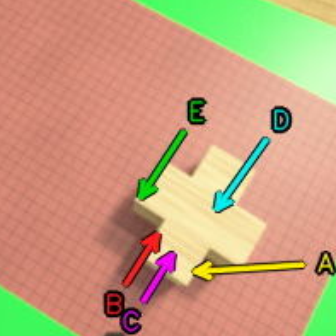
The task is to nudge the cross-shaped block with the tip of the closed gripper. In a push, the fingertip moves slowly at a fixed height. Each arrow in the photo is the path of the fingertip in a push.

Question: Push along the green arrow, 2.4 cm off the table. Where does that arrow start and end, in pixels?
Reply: From [183, 132] to [141, 196]

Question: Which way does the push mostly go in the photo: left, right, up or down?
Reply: down

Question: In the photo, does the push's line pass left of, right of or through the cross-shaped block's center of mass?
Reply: Left of it

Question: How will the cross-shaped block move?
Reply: It slides, and turns counterclockwise by about 40° (seen from above).
